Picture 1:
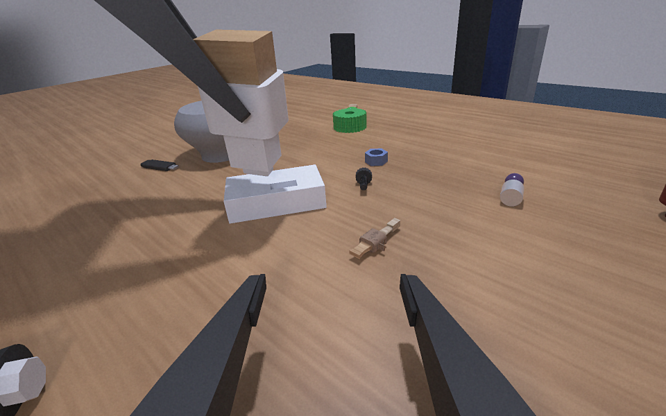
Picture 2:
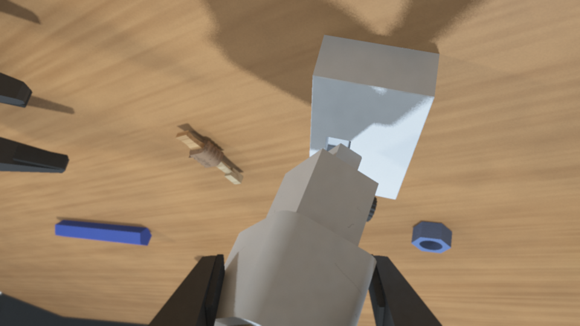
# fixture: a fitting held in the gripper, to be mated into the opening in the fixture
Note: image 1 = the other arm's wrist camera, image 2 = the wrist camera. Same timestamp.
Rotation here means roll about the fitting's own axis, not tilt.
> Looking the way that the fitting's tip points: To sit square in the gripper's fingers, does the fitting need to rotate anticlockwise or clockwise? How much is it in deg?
anticlockwise, 28°
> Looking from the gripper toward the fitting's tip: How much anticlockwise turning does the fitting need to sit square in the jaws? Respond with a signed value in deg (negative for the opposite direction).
28
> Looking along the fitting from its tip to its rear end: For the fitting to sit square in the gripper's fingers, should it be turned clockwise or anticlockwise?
clockwise
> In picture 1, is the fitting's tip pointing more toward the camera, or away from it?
away
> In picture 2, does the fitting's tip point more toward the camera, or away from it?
away
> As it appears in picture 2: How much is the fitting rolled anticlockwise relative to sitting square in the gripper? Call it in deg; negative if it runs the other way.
-28
